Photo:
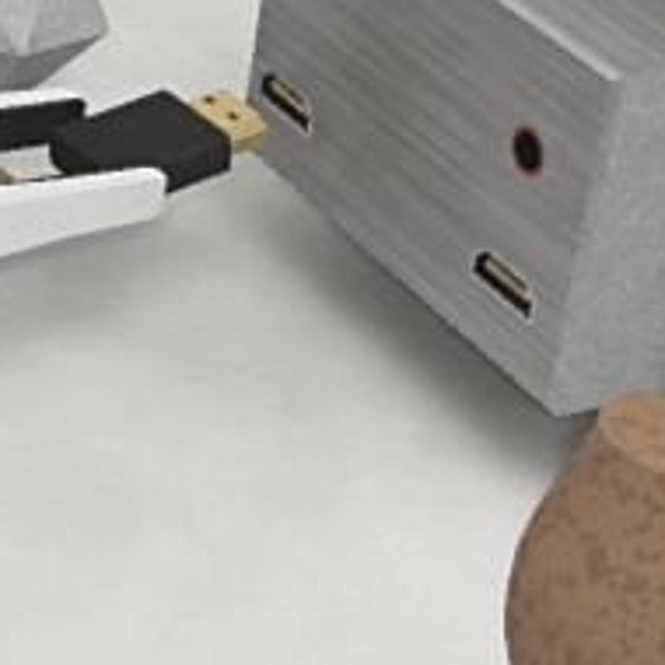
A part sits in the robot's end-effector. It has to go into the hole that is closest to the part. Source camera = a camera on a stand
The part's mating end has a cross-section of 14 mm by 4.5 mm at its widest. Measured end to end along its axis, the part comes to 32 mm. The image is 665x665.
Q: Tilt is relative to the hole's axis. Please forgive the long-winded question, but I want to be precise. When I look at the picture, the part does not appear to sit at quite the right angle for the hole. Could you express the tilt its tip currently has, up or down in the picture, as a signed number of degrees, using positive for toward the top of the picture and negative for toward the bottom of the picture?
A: +10°
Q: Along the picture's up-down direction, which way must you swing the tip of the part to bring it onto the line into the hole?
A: Downward
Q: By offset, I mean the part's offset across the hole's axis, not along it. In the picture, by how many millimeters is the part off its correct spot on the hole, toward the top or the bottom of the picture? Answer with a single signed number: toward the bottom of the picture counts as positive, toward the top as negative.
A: +0.9 mm
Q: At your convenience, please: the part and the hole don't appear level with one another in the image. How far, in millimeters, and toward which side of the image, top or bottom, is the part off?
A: Toward the bottom, 0.9 mm
